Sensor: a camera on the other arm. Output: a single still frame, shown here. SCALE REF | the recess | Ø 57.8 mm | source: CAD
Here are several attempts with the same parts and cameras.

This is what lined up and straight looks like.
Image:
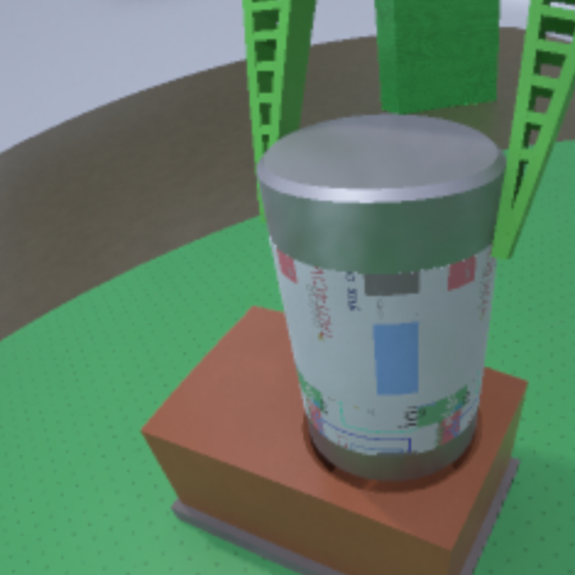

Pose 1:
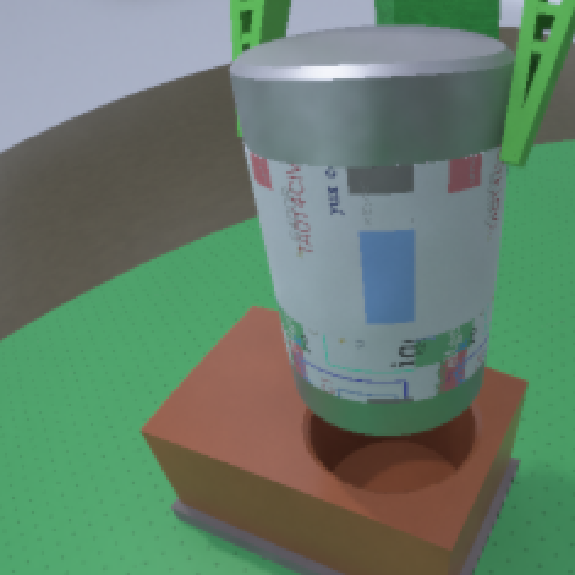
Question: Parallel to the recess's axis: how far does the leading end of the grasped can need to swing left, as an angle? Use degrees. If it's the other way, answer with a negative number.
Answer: 0.0
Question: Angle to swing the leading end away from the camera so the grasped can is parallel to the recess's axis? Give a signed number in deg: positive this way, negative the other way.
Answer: 0.0
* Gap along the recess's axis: 27.5 mm

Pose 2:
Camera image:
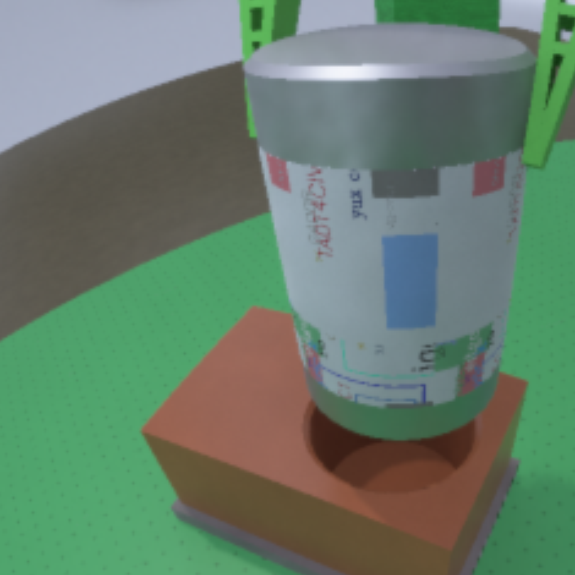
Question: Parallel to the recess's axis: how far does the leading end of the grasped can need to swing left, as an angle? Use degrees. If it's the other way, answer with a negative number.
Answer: 0.2
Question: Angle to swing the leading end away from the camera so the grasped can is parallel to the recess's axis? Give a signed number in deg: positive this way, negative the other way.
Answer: -0.6
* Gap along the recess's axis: 28.0 mm

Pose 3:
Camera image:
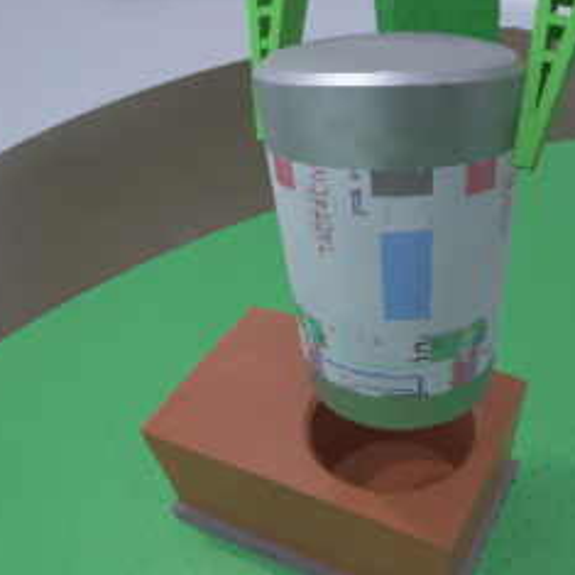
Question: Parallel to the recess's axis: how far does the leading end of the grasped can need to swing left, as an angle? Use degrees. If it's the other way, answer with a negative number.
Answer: 0.0
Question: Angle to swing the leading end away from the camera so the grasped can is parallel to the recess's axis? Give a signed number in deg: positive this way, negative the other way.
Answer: 0.0
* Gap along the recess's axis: 24.8 mm

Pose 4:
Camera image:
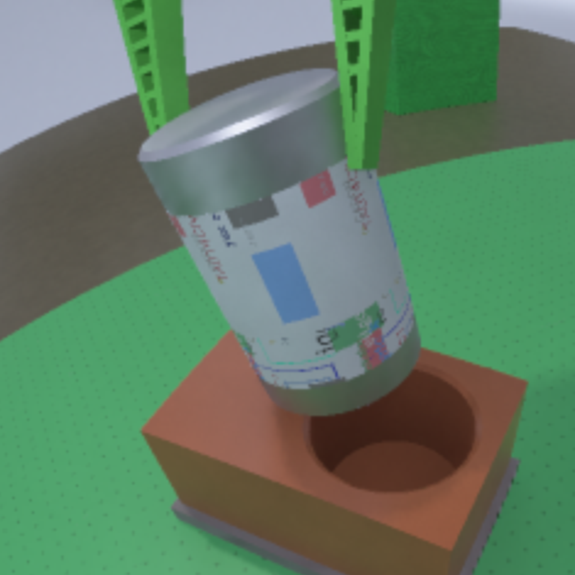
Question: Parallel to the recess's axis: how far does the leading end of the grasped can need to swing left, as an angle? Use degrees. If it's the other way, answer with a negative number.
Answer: 11.1
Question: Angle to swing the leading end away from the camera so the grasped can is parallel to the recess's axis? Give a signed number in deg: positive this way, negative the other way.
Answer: 1.9
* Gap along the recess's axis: 11.8 mm

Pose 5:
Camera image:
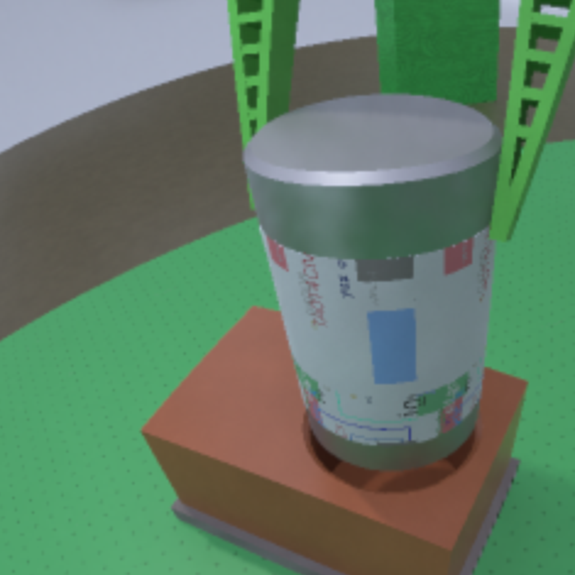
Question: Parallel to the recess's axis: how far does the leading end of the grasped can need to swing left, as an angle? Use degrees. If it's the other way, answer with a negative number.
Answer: 1.3
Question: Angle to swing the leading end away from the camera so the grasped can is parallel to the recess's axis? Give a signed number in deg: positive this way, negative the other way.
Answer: -1.7
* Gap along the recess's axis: 7.0 mm

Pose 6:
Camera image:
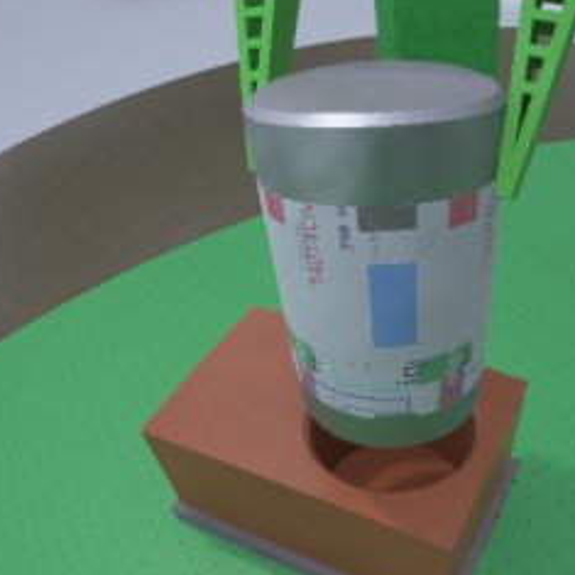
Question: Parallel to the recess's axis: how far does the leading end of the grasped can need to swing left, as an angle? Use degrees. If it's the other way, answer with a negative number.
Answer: 0.3
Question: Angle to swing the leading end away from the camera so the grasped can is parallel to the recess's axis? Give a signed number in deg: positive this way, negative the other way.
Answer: 0.1
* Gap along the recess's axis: 16.8 mm

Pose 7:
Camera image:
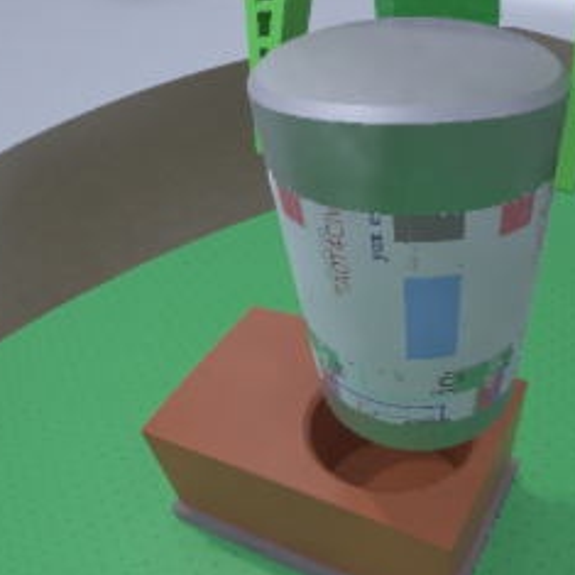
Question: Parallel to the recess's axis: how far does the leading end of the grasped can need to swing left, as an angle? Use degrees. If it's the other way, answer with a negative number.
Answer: 1.1
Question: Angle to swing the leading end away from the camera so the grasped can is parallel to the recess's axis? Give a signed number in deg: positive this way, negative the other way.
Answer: -8.2
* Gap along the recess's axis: 28.8 mm
